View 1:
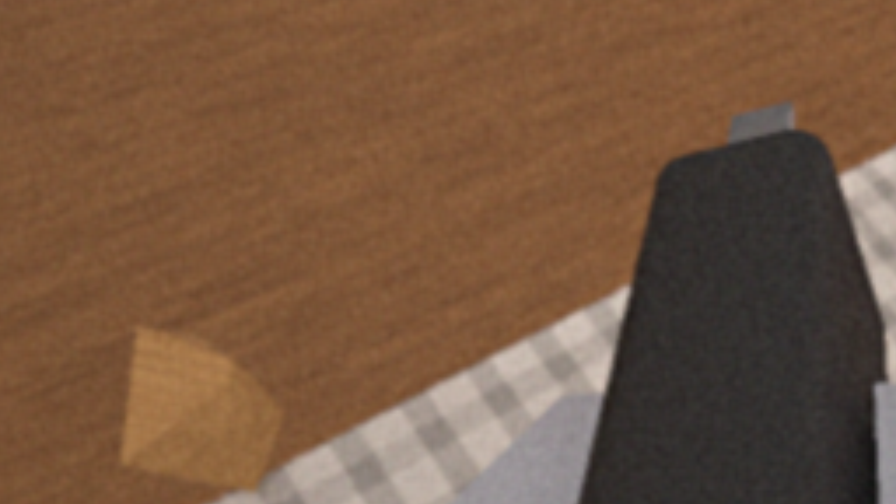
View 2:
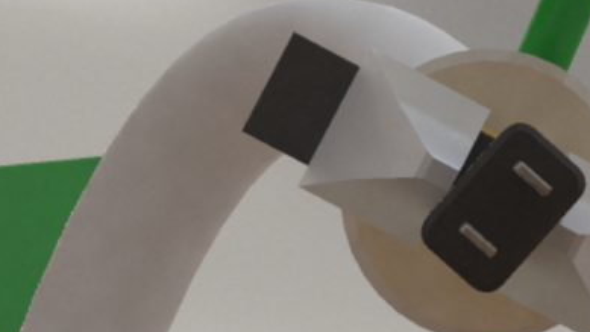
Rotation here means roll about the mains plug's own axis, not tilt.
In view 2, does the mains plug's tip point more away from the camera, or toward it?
Toward

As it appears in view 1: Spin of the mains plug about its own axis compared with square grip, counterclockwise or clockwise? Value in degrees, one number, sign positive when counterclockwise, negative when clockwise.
14

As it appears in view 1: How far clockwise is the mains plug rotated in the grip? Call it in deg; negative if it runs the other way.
-14

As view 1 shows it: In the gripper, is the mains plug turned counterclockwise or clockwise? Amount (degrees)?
14 degrees counterclockwise
